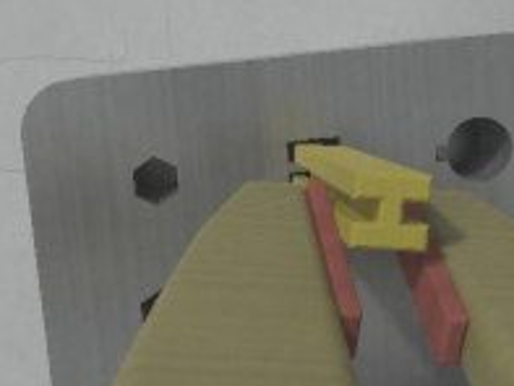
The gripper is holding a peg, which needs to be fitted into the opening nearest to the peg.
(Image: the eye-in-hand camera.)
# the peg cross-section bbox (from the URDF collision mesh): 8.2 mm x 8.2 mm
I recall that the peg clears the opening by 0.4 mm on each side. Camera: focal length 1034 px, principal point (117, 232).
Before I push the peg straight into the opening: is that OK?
Not yet. Swing the peg's tail end 2° down in the image, pivoting on its tip. Turn it 9° counterclockwise, as seen from its tail end. Then slide it straight in.
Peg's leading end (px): (318, 169)
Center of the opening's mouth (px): (315, 165)
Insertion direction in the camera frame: [0.06, -0.17, 0.98]
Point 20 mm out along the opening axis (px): (331, 180)
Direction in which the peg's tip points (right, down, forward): [0.06, -0.13, 0.99]

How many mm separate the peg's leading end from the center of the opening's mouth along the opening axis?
Unclear from nearly end-on: roughly 0 to 8 mm. A look from the side would help.
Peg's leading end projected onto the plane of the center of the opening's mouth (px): (315, 167)
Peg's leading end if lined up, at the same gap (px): (318, 168)
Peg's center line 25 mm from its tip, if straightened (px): (340, 189)
